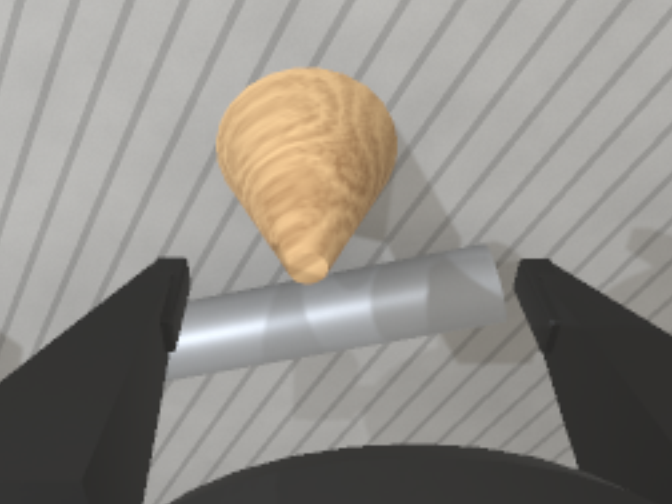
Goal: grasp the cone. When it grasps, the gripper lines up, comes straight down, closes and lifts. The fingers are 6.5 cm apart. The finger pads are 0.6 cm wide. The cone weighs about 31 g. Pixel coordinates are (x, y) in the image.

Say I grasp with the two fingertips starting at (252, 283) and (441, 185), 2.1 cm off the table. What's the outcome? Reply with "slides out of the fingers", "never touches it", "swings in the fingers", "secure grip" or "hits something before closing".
slides out of the fingers
